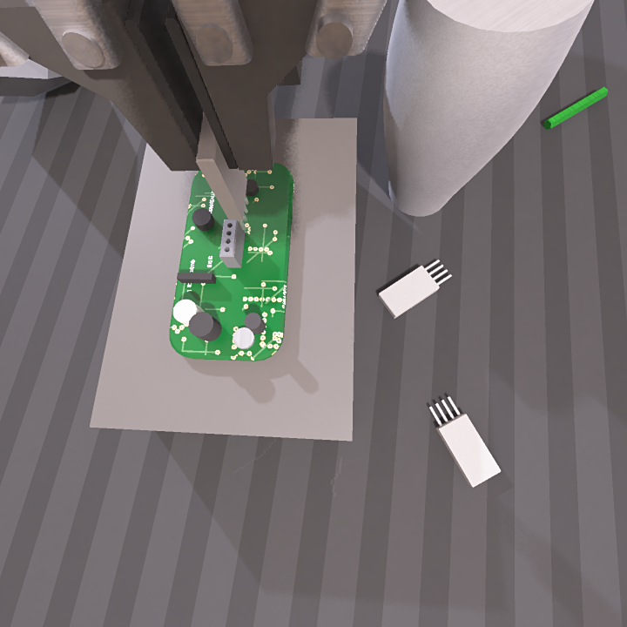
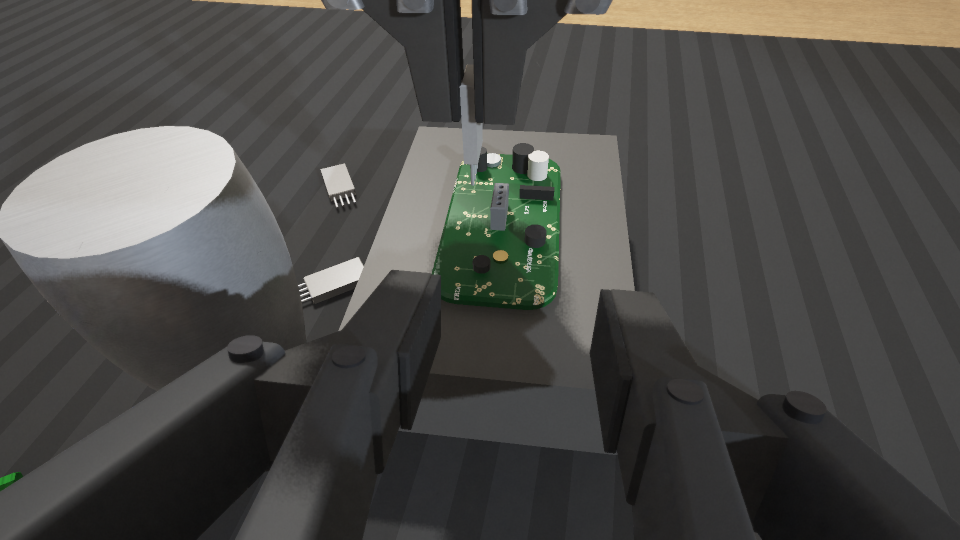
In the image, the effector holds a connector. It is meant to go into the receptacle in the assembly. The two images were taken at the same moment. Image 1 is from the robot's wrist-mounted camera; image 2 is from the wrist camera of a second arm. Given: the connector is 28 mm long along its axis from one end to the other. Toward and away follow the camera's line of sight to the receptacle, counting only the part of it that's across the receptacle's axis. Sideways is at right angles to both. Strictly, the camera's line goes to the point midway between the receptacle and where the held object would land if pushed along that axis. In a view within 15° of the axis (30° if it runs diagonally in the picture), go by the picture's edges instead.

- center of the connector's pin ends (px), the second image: [474, 175]
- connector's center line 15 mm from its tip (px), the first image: [229, 180]
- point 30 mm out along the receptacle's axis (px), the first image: [185, 167]
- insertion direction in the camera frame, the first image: [0.06, 0.26, 0.96]
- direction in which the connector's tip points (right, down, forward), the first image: [0.06, 0.26, 0.96]
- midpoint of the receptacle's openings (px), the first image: [228, 237]
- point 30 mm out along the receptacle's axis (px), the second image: [500, 96]
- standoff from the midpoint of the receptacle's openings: 8 mm

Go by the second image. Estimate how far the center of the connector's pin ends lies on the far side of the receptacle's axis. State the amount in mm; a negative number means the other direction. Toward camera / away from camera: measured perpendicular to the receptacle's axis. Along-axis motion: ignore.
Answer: -1

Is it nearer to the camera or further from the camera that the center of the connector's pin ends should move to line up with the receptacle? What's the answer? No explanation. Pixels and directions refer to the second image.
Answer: further

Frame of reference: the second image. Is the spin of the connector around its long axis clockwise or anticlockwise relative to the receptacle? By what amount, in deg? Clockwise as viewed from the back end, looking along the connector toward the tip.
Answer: 0.4 degrees anticlockwise
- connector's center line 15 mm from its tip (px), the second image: [472, 126]
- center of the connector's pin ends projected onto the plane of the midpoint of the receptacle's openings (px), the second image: [475, 198]
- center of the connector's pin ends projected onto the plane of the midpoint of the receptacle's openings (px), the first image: [252, 230]
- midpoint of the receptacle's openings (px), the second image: [499, 194]

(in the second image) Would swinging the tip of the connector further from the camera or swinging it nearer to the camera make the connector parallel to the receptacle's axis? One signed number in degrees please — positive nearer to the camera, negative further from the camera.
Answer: -0.3
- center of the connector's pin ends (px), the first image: [245, 215]
